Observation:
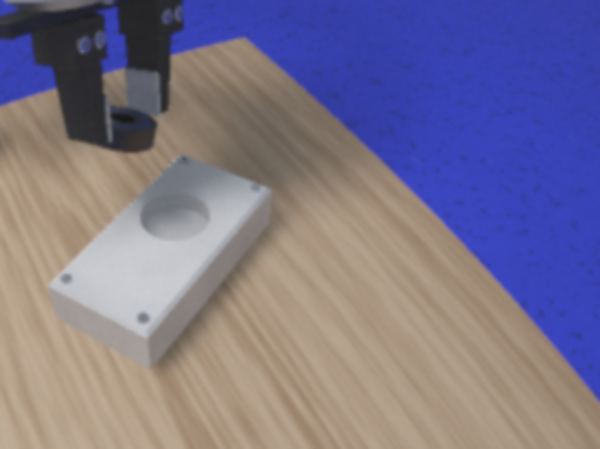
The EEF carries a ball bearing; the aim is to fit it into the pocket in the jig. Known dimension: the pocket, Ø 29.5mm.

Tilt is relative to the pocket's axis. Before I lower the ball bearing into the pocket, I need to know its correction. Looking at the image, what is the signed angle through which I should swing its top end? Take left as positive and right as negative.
14.7°
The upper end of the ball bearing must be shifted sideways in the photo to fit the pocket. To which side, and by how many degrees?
Left, 14.7°
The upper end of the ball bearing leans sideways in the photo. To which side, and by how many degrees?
Right, 14.7°
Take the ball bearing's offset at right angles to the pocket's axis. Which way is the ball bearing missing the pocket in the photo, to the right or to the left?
It's missing it to the left.
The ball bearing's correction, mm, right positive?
21 mm
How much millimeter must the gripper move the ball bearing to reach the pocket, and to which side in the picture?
21 mm to the right
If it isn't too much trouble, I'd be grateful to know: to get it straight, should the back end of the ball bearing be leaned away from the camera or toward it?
Toward
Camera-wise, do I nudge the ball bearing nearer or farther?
nearer
